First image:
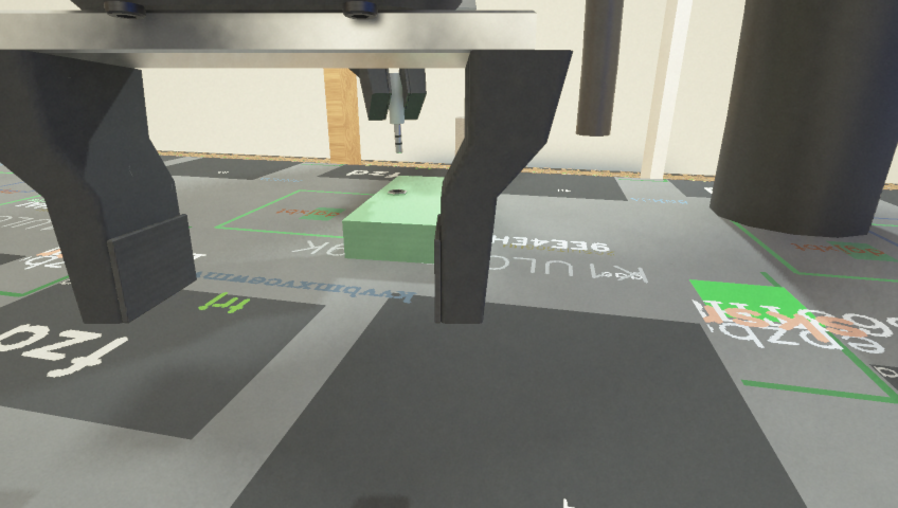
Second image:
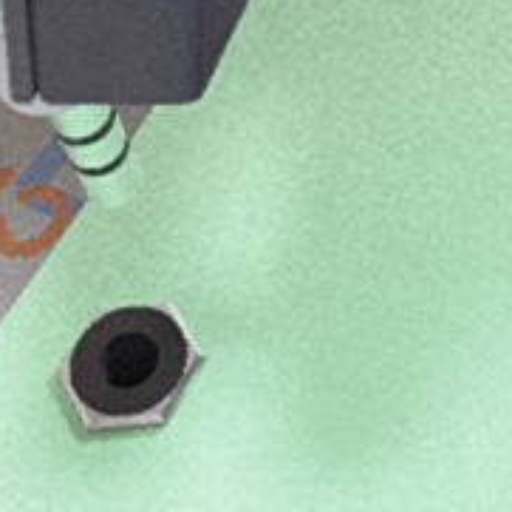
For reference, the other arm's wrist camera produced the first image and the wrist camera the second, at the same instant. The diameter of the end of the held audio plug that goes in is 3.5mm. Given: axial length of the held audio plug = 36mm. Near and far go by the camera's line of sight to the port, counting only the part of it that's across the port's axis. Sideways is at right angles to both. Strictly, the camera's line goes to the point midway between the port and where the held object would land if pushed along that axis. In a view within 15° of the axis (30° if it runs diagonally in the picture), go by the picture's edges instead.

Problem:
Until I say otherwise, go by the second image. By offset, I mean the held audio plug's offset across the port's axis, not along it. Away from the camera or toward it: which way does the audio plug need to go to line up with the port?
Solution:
toward

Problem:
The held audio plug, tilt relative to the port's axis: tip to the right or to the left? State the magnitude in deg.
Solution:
3° right

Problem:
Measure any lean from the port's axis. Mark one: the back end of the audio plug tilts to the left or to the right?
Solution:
left

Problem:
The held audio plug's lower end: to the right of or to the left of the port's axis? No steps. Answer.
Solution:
Right

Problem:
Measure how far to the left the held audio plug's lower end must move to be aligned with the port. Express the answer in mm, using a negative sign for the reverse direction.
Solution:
+3.2
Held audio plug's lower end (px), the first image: [399, 153]
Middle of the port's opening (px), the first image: [397, 191]
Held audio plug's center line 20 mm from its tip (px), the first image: [396, 110]
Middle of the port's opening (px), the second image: [128, 360]
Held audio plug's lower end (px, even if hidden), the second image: [116, 185]
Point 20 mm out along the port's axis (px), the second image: [66, 210]
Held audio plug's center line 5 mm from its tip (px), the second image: [96, 143]
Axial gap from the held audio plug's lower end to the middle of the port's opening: 17.9 mm
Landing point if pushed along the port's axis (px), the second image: [166, 320]
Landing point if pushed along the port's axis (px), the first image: [400, 189]
